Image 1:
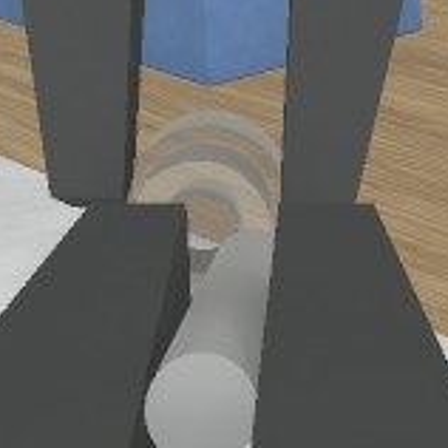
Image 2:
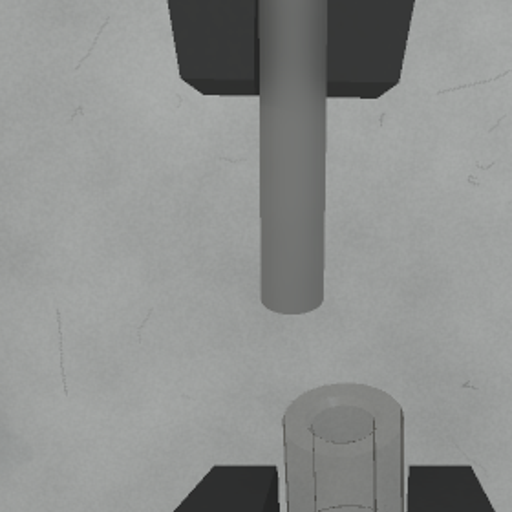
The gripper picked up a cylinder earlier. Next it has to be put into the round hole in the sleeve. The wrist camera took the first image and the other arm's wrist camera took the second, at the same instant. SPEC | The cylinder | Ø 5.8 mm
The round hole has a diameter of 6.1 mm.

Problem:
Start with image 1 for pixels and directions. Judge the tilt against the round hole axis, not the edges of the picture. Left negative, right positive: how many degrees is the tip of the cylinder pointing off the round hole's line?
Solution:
2°

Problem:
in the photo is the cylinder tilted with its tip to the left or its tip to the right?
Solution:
right

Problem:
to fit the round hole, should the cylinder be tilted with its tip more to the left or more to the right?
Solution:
left

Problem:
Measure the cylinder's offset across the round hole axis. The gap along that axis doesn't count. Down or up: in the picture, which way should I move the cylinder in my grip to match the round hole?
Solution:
up

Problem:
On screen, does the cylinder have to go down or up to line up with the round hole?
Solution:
Up

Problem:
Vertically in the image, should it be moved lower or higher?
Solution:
Higher

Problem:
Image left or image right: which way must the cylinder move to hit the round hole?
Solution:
Image left

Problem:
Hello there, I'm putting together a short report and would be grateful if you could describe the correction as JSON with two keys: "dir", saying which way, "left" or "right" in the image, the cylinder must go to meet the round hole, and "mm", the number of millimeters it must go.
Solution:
{"dir": "left", "mm": 4.5}
